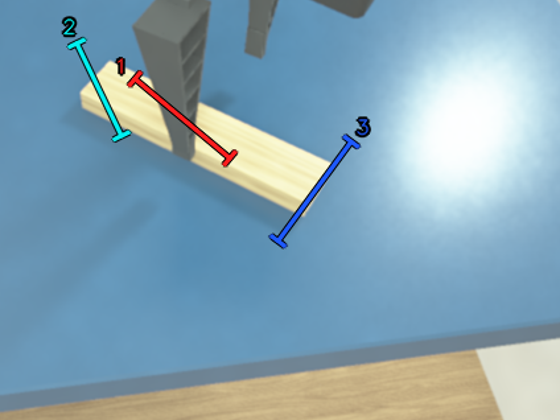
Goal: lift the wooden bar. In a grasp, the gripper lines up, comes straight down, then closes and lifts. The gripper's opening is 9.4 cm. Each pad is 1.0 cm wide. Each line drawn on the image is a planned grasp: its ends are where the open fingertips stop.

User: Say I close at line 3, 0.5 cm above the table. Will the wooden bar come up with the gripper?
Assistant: Yes.
